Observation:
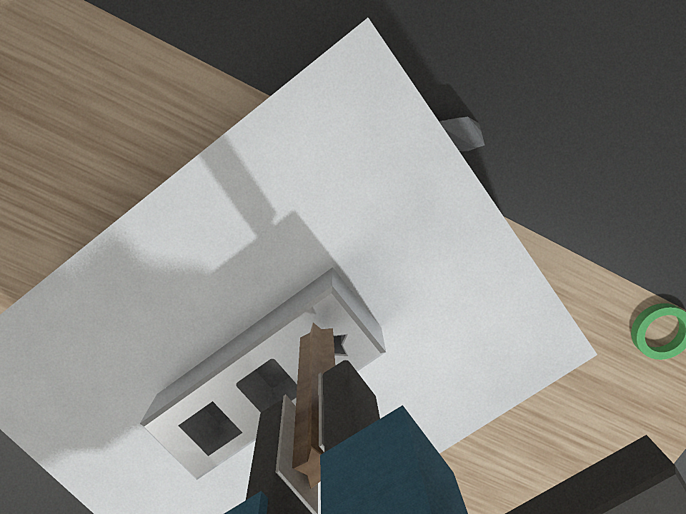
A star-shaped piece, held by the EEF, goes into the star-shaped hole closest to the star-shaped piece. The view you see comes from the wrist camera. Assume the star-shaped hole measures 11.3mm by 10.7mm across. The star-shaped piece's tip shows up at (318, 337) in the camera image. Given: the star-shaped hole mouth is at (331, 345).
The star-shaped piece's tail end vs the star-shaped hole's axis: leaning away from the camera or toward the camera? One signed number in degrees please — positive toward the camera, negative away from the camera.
0
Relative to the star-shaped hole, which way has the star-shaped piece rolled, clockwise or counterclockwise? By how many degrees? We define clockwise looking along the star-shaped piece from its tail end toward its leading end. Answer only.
clockwise, 3°
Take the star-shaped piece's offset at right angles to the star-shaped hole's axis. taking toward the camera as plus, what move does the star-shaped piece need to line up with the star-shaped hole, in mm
-6.2 mm
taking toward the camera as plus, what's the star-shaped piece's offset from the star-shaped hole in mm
+6.2 mm
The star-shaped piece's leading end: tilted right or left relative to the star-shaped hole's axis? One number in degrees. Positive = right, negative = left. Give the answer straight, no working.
-2
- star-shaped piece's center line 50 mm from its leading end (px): (318, 438)
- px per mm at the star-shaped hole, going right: 3.1
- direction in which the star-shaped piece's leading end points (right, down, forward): [-0.05, -0.31, 0.95]
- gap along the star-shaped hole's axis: 7.4 mm
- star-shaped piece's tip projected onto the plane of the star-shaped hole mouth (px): (318, 327)
